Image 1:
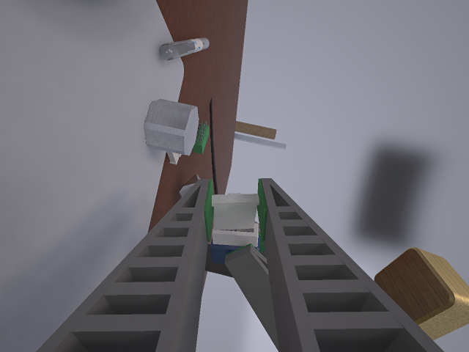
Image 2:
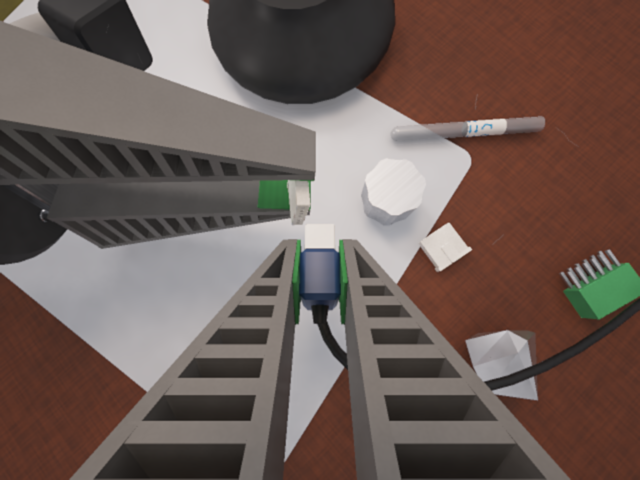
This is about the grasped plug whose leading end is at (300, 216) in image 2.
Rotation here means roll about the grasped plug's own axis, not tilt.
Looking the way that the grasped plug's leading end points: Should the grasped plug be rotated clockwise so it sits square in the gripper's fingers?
Yes
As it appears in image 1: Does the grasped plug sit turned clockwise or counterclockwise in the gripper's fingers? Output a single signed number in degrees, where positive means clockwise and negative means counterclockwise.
-5.3
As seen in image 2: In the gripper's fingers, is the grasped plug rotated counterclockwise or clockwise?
Clockwise
